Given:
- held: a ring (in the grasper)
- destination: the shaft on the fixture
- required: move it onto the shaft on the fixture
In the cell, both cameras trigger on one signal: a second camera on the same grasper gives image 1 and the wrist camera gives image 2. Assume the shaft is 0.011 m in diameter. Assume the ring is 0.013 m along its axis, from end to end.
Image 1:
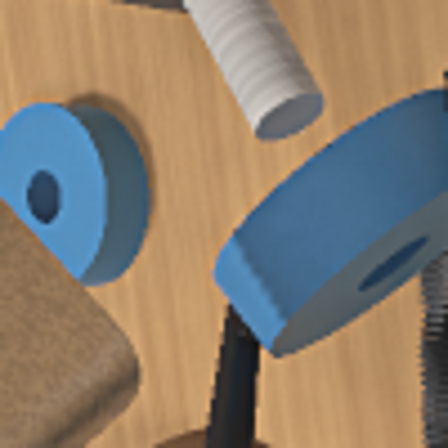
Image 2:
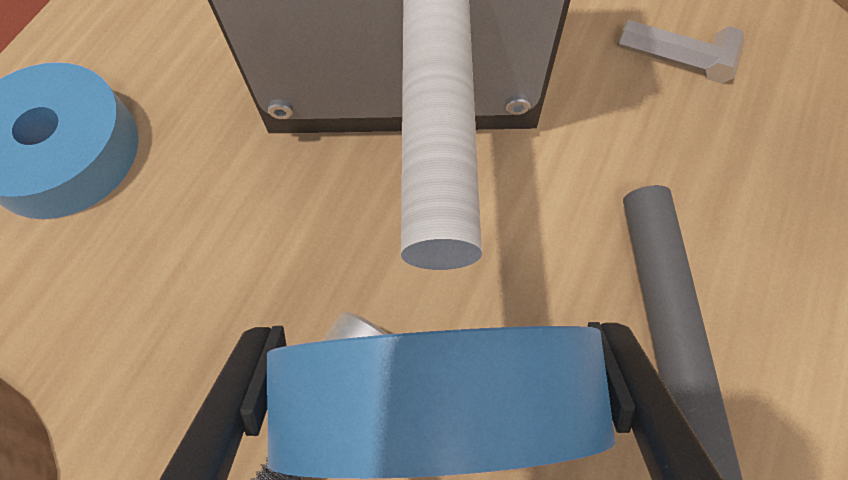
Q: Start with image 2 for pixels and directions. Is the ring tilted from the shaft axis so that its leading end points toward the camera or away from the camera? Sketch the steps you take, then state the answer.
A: Leading end at (433, 343)
10 mm back along its center line: (438, 421)
If it were straight, that would be at (434, 421)
The difference has a component of 1.9 px away from the camera
At about 1.0 px/mm, that's 1.9 / 1.0 = 1.9 mm
Its back end leans asin(1.9 / 10) = 11° that way, so its leading end points toward the camera
Answer: Toward

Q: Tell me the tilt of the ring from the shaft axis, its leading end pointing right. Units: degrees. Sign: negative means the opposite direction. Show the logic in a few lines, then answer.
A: Leading end at (433, 343)
10 mm back along its center line: (438, 421)
If it were straight, that would be at (434, 421)
The difference has a component of 4.3 px right
At about 7.85 px/mm, that's 4.3 / 7.85 = 0.5 mm
Its back end leans asin(0.5 / 10) = 3° that way, so its leading end points left
Answer: -3

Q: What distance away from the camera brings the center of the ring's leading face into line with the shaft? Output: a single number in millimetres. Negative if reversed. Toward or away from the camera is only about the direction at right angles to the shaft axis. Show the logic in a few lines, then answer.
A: Image 2: leading end at (433, 343), shaft at (441, 255)
Image 1: leading end at (336, 189), shaft at (290, 117)
Let g be the gap along the axis, d the offset away from image 2's camera, and s the offset to the right in image 2
s ≈ -1.3 mm
In image 2 it looks 11.6 mm out along the axis: 0.92 g + 0.38 d = 11.6
In image 1 it looks 0.7 mm across the axis (right is positive): 0.55 d + 0.83 s = 0.7
Solving: g = 11.3 mm, d = 3.2 mm
Answer: -3.2
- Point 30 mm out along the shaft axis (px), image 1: (390, 298)
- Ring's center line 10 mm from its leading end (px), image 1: (378, 245)
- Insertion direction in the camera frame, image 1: [-0.47, -0.86, 0.20]
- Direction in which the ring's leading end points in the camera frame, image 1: [-0.60, -0.79, 0.08]
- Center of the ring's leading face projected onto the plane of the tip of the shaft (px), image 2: (432, 264)
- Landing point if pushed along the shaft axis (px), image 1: (300, 124)
